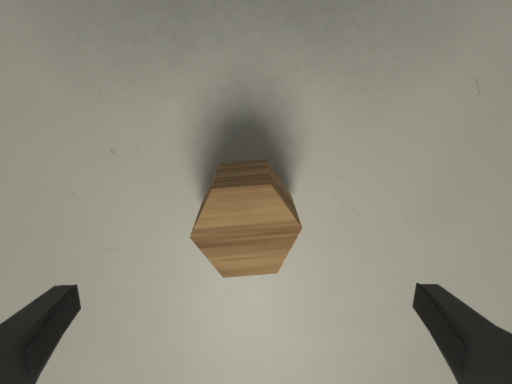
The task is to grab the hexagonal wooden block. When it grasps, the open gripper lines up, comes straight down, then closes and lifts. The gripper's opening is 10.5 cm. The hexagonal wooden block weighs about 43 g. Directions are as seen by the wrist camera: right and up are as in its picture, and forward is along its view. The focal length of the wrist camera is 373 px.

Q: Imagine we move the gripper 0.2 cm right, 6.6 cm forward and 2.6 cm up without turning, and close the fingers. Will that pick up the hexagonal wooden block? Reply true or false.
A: true

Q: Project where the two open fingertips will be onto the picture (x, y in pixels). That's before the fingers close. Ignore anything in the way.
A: [147, 204] and [361, 204]

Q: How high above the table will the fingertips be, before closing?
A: 2.2 cm
